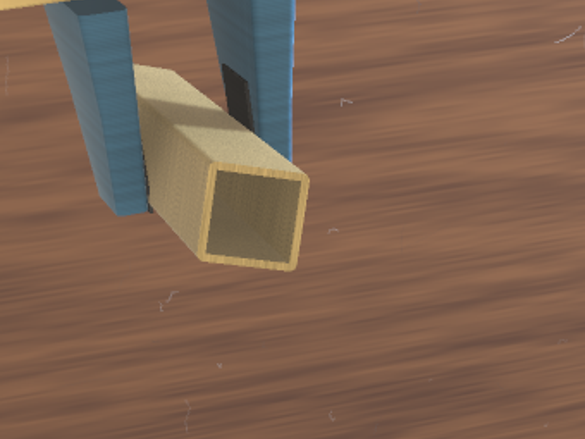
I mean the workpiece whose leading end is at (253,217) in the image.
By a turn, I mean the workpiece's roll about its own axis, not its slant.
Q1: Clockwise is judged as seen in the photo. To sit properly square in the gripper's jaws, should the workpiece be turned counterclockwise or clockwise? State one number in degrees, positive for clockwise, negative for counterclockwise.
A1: -17

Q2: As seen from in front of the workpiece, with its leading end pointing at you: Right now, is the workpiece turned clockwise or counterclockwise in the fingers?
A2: clockwise

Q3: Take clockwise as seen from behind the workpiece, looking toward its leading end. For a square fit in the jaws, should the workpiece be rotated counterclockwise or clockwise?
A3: clockwise
